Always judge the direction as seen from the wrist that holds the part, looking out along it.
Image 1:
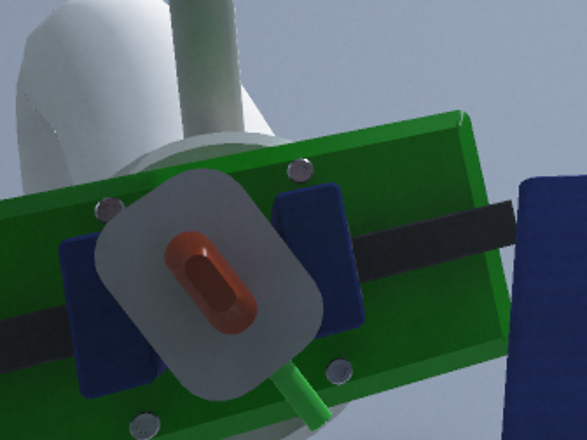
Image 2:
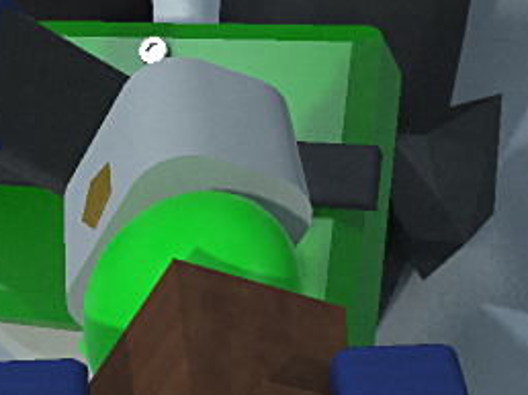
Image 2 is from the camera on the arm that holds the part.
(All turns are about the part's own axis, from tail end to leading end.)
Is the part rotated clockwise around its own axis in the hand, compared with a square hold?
Yes
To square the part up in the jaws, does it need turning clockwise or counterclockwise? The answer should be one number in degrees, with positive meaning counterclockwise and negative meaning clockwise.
25.0
